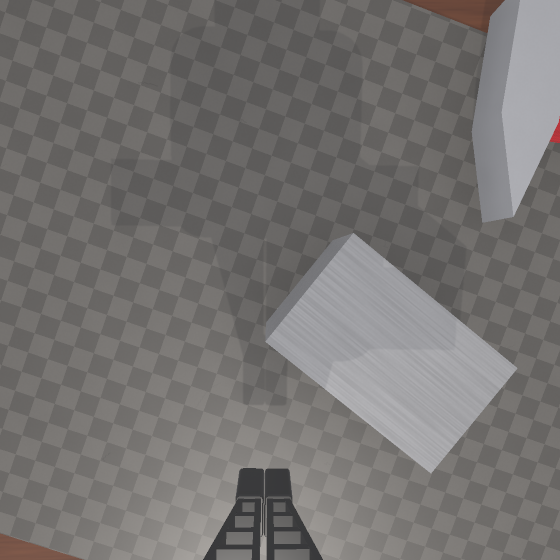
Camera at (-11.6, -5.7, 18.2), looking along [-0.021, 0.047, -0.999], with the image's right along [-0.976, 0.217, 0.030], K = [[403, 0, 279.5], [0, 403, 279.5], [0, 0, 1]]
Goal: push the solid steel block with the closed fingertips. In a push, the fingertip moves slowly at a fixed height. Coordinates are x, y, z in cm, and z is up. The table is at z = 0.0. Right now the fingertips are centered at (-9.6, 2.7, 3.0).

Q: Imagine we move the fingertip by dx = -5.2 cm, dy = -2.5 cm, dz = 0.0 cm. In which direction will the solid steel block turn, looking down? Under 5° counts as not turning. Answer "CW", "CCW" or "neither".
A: CCW

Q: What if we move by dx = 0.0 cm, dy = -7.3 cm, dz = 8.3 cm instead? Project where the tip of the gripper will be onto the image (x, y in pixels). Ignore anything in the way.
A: (168, 352)
